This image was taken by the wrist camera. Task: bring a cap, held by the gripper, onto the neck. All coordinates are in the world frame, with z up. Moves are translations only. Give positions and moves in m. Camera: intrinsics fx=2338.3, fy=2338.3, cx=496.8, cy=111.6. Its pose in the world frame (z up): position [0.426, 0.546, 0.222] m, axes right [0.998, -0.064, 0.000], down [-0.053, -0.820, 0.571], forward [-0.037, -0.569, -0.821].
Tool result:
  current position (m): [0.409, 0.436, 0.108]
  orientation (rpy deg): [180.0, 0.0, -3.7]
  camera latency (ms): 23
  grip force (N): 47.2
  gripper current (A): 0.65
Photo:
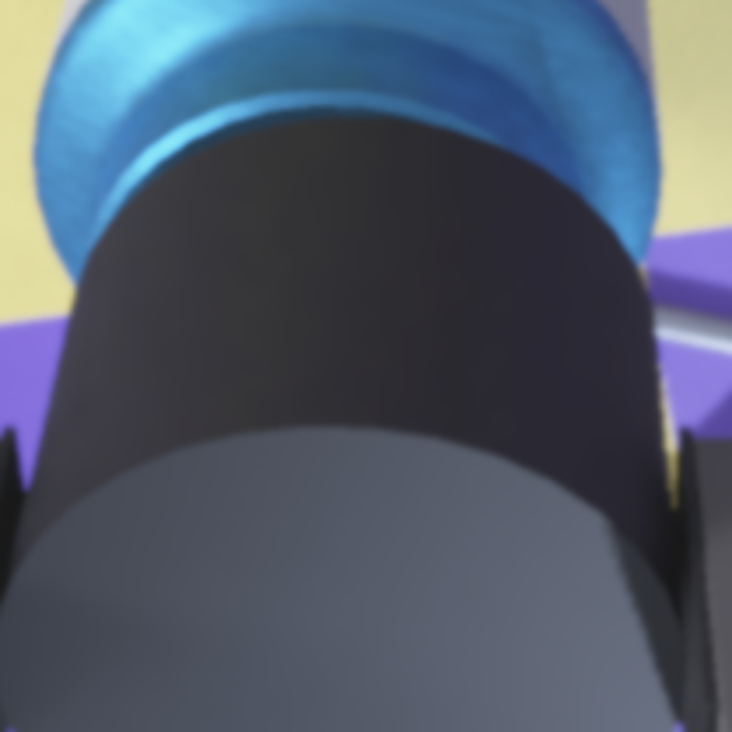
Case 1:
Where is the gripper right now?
[0.409, 0.436, 0.108]
